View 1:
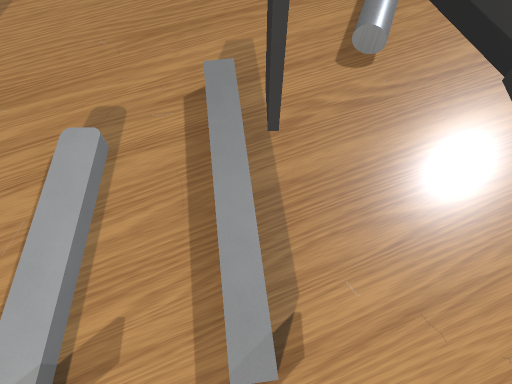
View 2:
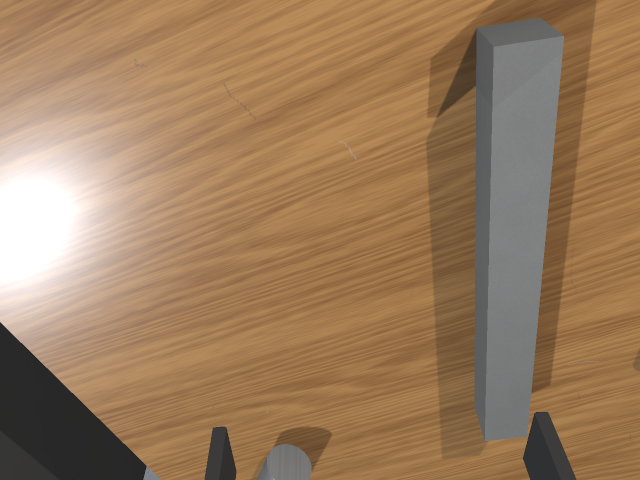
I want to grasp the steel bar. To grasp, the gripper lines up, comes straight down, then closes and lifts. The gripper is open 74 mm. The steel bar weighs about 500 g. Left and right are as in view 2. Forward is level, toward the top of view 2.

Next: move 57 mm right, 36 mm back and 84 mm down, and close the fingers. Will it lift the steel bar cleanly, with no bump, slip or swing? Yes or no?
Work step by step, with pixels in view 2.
Open fingertips: (401, 319) and (582, 310)
Their height above the table: 3 mm
Way in: clear.
The fingers overlap it by 17 mm from their tips.
Width at the pads: 19 mm
Once gripped, the pads press on it head-on.
Weight: about 500 g
Center of mass: (506, 272), 28 mm horizontally from the middle of where it's gripped
The pads can hold that.
Answer: Yes
